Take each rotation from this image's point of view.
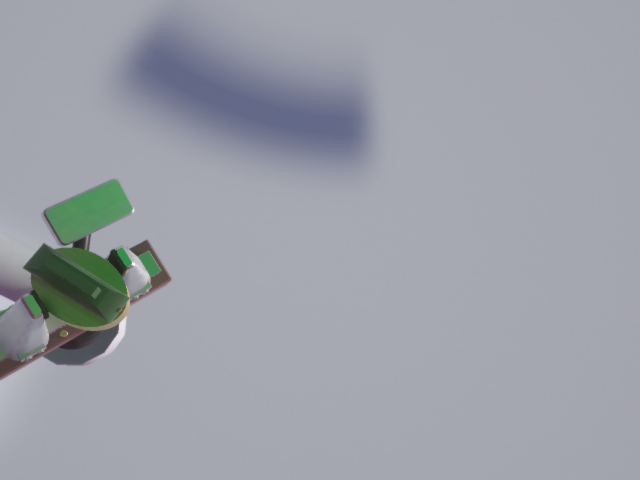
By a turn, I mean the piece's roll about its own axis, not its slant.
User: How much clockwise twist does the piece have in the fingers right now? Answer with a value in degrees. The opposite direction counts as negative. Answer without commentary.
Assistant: -23

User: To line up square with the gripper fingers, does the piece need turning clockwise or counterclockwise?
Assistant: Clockwise
